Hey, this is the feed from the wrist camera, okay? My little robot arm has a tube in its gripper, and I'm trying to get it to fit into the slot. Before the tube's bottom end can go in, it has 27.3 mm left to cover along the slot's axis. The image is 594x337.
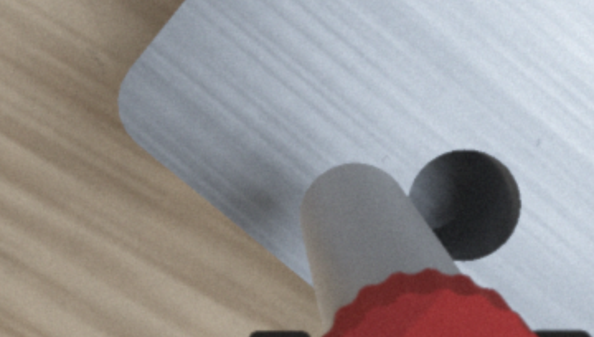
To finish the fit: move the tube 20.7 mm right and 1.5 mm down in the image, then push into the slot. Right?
No. Tilt the tube's rear end 2 degrees right and 3 degrees up in the image, pivoting on its tip. Then make that move, and guide it straight in.
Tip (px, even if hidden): (353, 215)
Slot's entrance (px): (464, 205)
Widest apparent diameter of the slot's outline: 115 px
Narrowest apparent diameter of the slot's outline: 111 px
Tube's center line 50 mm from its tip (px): (389, 295)
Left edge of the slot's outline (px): (407, 205)
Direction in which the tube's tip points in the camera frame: [0.08, -0.17, 0.98]
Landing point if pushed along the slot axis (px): (333, 195)
